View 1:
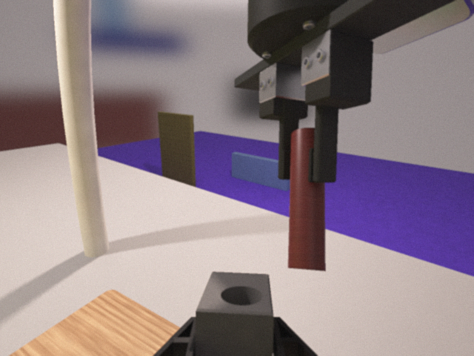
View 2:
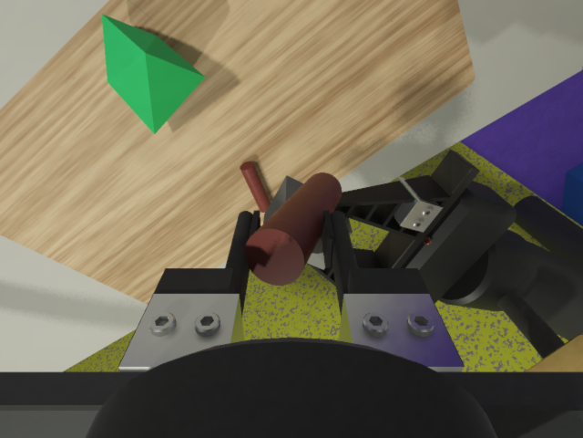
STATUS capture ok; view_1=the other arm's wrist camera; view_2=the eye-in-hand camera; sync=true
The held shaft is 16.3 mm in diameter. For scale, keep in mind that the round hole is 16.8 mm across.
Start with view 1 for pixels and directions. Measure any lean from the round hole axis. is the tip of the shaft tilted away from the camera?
no

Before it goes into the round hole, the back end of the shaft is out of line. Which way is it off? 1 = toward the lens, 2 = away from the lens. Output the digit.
2

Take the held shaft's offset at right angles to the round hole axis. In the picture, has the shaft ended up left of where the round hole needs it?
No

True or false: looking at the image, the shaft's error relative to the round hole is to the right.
True

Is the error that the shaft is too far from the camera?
Yes
